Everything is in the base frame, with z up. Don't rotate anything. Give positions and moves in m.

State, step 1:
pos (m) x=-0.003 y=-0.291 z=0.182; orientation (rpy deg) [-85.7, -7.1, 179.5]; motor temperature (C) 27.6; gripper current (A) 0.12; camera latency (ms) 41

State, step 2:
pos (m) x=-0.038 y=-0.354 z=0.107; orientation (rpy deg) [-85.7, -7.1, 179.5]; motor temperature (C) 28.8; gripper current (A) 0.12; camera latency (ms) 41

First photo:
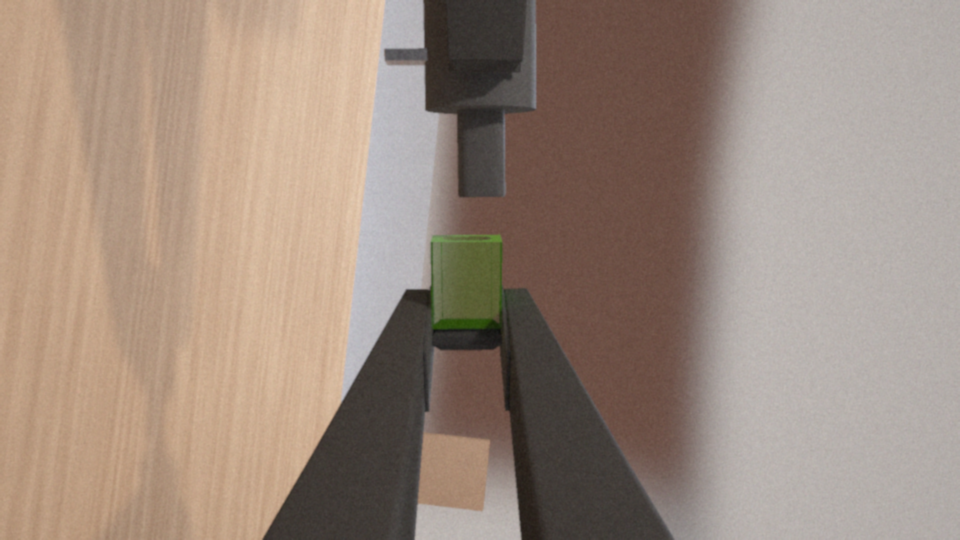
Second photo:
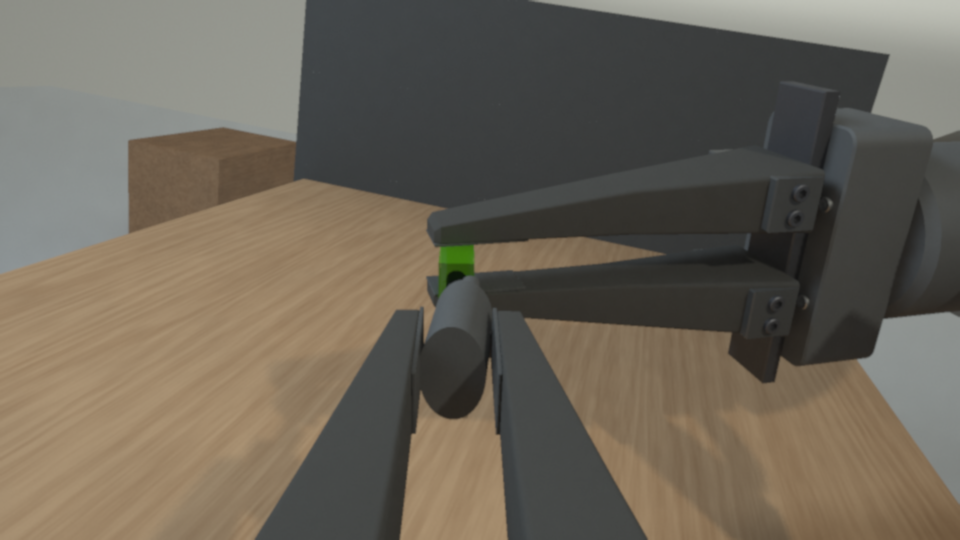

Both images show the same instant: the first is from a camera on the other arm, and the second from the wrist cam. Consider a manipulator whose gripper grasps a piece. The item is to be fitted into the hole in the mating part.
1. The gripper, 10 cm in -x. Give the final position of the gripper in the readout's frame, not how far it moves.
x=-0.138 y=-0.354 z=0.107
